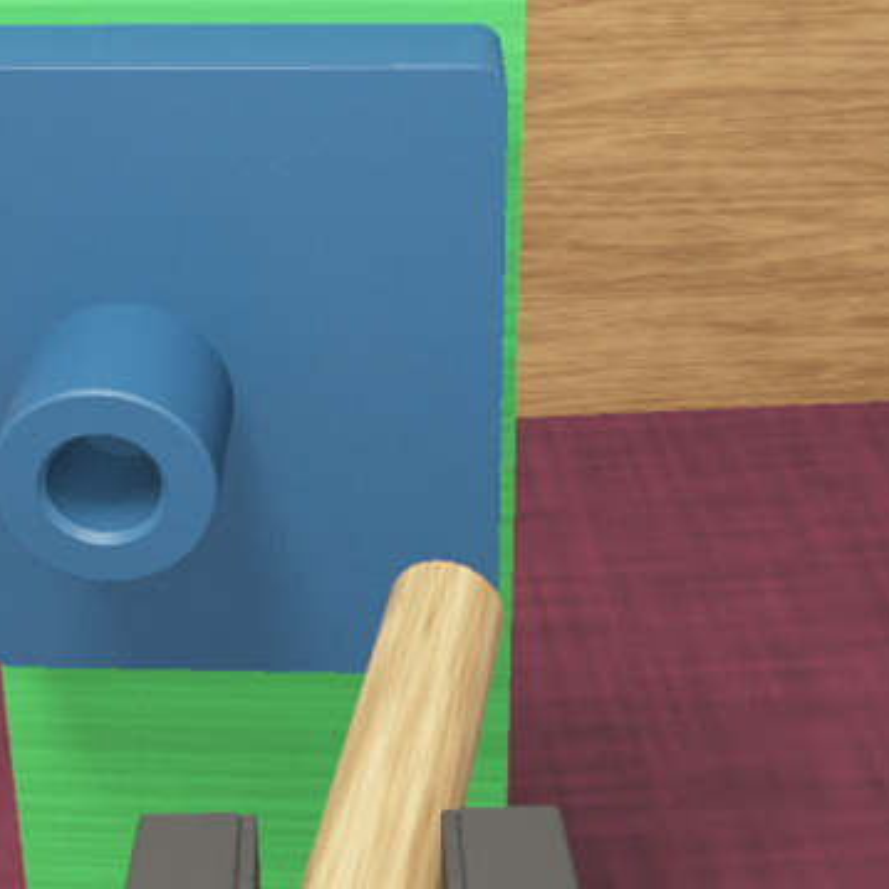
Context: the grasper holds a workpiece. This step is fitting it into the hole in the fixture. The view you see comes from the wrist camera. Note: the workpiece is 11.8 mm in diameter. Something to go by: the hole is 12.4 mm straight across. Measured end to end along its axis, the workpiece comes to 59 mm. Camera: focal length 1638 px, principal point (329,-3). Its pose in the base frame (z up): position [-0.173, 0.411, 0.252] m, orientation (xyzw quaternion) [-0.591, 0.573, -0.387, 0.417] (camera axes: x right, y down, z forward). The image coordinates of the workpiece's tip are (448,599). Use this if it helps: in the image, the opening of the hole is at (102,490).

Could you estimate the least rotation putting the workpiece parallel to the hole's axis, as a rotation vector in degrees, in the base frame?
[0, 0, 11]

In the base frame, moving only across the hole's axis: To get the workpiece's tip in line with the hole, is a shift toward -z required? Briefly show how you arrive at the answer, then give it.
Move to the right ≈ -37.2 mm, along [0.00, -0.99, -0.13]
Move further from the camera ≈ -4.2 mm, along [0.00, 0.13, -0.99]
z: -37.2 × -0.13 + -4.2 × -0.99 = 9.0 mm
Answer: no

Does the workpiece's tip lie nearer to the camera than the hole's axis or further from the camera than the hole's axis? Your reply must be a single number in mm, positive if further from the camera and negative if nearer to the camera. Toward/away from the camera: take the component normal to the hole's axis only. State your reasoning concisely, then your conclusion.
Tip at (448,599), hole at (102,490)
Gap along the axis ≈ 5.6 mm
Pushed straight in, it lands at (447,563)
Its miss has a component of 32.2 px further from the camera
Scale that way ≈ 7.73 px/mm
Offset = 32.2 / 7.73 = 4.2 mm
Answer: 4.2

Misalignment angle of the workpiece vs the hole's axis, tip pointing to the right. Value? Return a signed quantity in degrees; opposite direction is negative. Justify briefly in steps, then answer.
Tip at (448,599)
30 mm back along its center line: (388,835)
If it were straight, that would be at (456,843)
The difference has a component of 68.0 px to the left
At about 11.61 px/mm, that's 68.0 / 11.61 = 5.9 mm
Its rear end leans asin(5.9 / 30) = 11° that way, so its tip points to the right
Answer: 11
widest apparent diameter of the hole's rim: 117 px
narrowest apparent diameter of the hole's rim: 95 px
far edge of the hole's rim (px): (98,537)
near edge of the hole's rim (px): (105,441)
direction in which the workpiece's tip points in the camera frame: [0.24, -0.34, 0.91]
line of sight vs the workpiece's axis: 42°
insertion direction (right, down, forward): [0.04, -0.35, 0.93]
